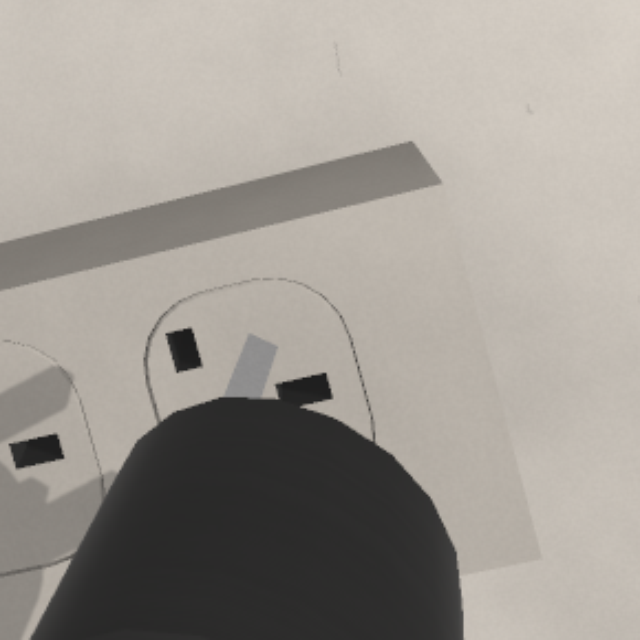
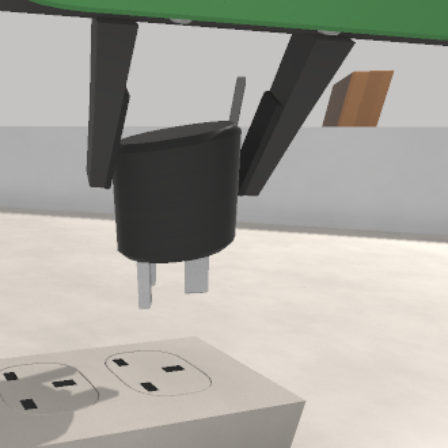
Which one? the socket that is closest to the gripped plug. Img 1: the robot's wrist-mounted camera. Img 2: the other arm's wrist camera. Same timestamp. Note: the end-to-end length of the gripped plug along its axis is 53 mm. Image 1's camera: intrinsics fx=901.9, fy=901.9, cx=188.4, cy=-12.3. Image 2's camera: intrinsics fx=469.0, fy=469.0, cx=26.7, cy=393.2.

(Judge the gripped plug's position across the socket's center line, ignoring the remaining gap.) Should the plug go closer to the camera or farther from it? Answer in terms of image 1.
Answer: Farther
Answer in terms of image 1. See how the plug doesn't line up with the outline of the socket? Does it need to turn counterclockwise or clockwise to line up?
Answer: counterclockwise
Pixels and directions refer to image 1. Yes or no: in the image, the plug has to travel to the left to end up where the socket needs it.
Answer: Yes
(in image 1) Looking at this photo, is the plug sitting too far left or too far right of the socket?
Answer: It's sitting too far right.
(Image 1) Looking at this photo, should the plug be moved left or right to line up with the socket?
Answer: It should be moved left.
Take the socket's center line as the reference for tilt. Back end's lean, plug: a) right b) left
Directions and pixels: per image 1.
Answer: b
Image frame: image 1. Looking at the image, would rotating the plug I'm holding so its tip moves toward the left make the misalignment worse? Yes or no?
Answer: No
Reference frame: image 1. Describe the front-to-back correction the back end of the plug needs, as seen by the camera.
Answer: Leaning toward the camera
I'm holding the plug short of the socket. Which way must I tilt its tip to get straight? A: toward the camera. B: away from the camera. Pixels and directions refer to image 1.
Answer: B
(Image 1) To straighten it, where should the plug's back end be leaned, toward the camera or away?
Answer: It should be leaned toward the camera.
